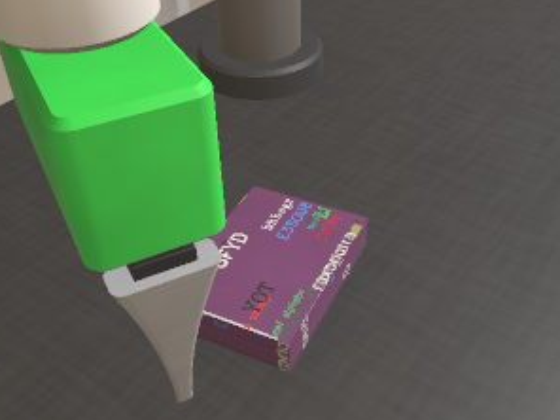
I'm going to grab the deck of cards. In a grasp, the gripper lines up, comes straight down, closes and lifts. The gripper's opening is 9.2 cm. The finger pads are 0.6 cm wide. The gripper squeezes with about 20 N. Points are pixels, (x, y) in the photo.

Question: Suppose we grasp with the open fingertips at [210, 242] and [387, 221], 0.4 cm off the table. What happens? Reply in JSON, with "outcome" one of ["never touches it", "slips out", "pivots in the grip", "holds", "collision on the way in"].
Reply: {"outcome": "slips out"}
